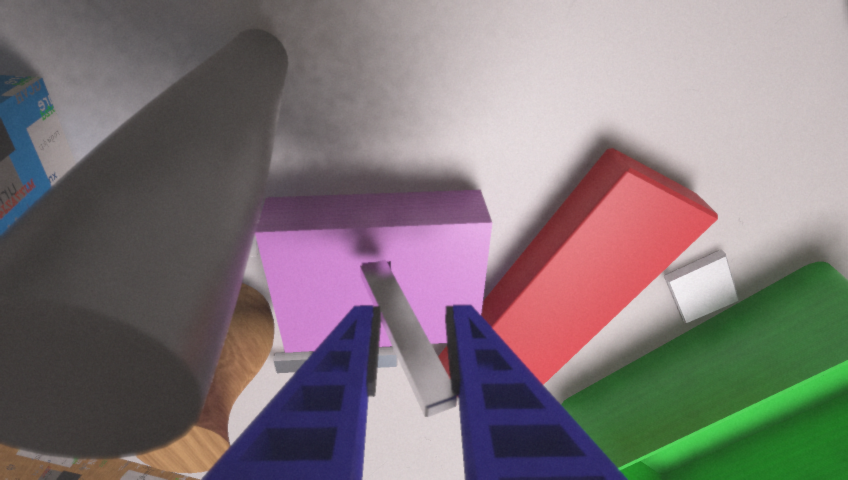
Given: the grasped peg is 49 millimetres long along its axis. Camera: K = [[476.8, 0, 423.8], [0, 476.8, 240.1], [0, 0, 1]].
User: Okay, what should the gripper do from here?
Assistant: Tilt the grasped peg's rear end 18 degrees left, pivoting on its tip. Move the grasped peg 1 mm right and 4 mm away from the camera. Then guide it straight in.

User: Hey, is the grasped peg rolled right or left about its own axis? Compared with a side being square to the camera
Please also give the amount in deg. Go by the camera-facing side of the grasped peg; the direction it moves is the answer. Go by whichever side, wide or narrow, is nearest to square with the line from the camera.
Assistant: Right, 17 degrees
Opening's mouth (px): [376, 268]
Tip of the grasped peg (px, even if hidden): [372, 266]
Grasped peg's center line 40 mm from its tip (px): [425, 373]
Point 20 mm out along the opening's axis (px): [377, 316]
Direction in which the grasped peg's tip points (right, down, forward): [-0.39, -0.58, 0.72]
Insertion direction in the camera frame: [-0.09, -0.61, 0.79]
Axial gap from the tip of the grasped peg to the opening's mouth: 4 mm
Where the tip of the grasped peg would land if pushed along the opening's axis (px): [372, 257]
